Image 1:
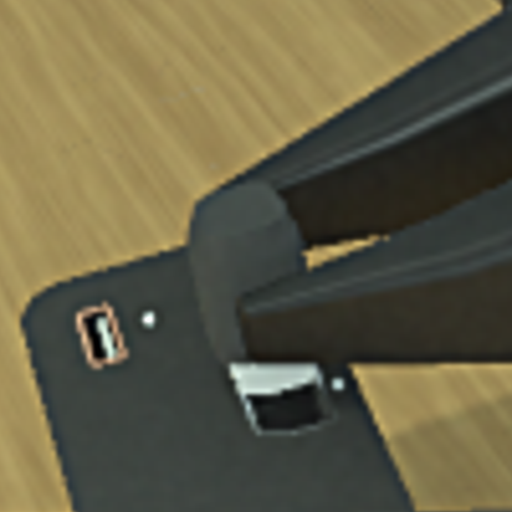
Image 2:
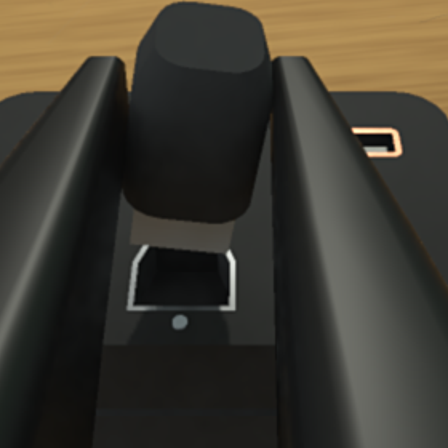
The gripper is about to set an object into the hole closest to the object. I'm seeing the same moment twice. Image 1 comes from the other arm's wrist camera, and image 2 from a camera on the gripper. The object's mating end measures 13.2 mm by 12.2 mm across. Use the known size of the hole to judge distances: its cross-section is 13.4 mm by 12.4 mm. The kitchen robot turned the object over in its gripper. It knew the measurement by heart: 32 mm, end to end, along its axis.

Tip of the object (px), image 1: [269, 368]
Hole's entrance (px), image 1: [287, 401]
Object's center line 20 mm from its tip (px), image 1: [249, 271]
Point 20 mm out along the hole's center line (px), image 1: [273, 319]
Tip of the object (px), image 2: [181, 215]
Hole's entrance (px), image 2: [183, 270]
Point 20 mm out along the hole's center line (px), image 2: [177, 170]
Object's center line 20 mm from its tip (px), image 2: [198, 109]
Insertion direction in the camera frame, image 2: [0.00, 0.80, 0.59]
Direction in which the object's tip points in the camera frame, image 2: [-0.15, 0.79, 0.59]
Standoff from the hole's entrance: 0.0091 m
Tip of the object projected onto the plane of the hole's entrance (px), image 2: [183, 258]
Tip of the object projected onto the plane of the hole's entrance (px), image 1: [275, 404]
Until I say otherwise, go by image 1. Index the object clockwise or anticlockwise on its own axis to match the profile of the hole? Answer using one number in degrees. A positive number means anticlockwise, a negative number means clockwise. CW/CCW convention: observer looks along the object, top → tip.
0
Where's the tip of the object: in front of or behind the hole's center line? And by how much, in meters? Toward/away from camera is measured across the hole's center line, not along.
0.0004 m in front
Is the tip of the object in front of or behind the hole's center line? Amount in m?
0.0004 m in front
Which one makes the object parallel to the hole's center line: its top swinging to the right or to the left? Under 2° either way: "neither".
neither
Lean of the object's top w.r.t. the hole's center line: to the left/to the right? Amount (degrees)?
1° left
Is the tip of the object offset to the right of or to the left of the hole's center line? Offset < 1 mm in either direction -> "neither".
Left
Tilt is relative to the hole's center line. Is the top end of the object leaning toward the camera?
No
